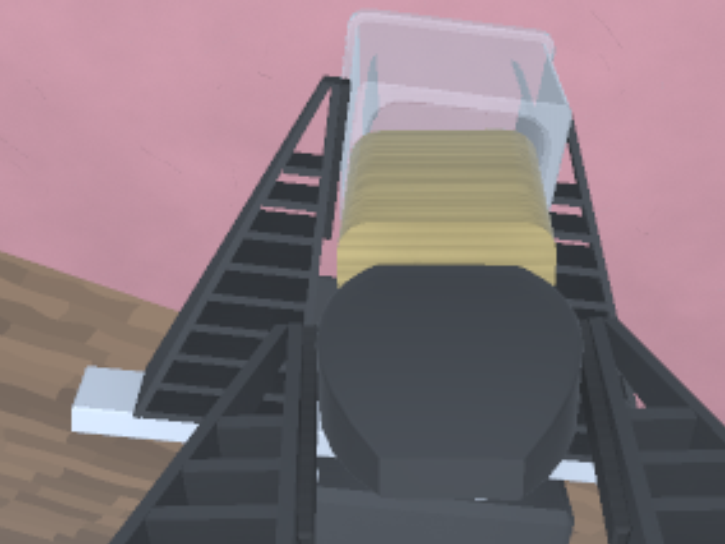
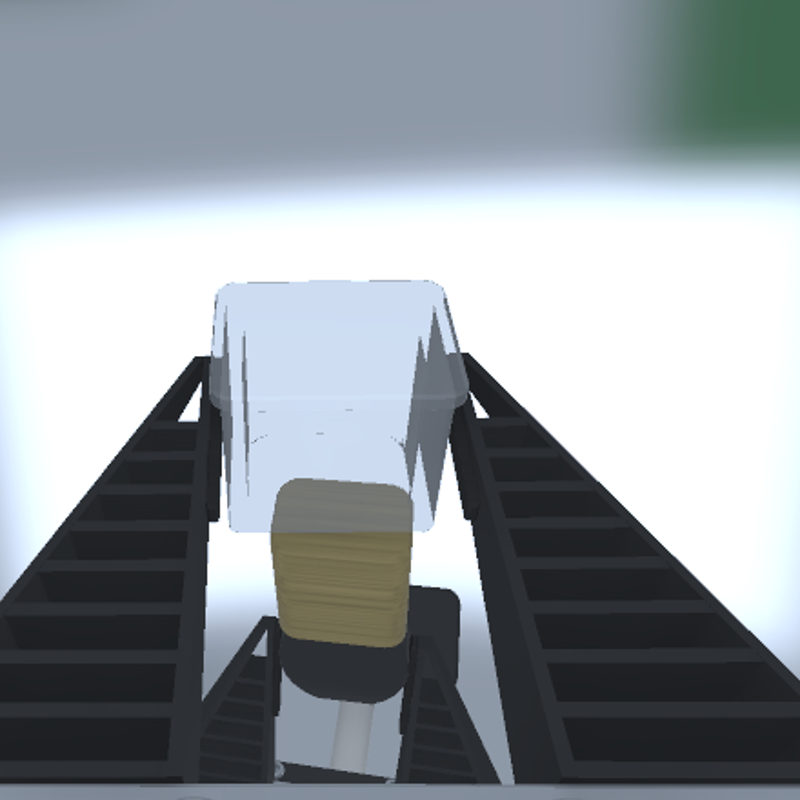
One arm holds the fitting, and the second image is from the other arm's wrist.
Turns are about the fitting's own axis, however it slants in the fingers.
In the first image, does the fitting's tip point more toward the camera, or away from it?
away
